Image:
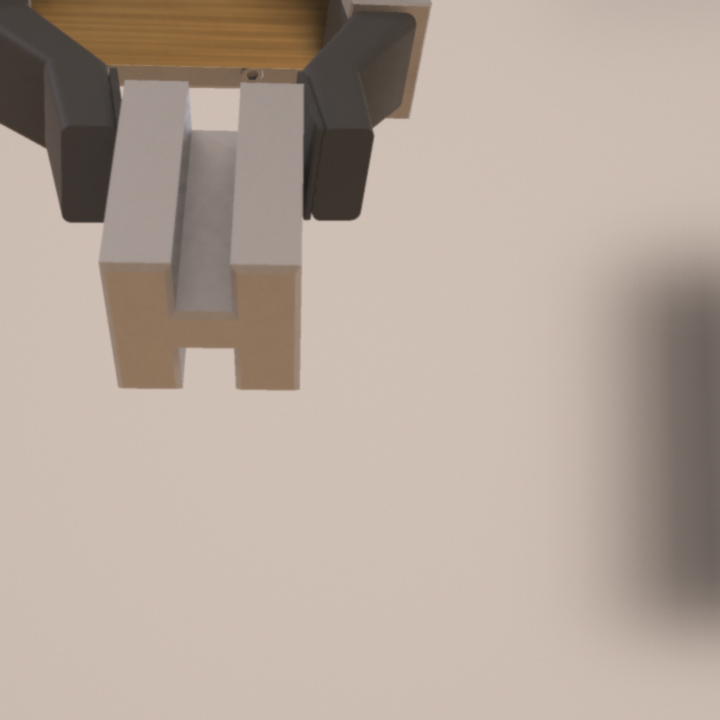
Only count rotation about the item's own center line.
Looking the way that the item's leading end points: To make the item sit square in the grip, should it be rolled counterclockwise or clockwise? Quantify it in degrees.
counterclockwise, 7 degrees
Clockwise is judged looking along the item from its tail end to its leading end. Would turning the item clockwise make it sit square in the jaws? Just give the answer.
no
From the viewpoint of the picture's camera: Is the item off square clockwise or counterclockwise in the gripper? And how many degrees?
counterclockwise, 7 degrees
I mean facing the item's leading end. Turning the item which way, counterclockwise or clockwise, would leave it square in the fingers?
clockwise
